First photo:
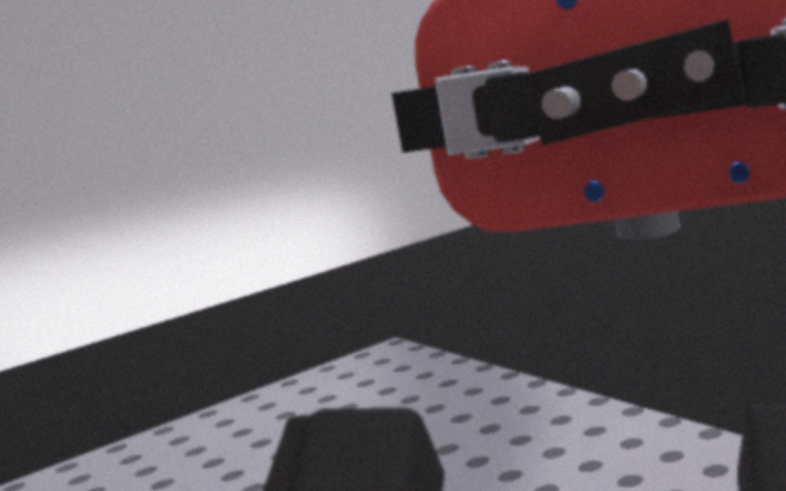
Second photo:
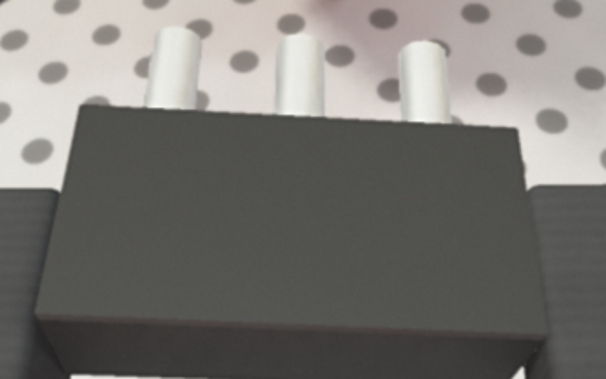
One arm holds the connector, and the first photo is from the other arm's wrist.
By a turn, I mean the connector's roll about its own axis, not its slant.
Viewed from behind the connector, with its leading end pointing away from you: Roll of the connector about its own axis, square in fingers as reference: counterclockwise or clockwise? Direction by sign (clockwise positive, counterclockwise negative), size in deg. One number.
7
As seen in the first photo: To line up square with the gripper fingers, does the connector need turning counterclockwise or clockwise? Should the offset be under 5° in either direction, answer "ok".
Clockwise
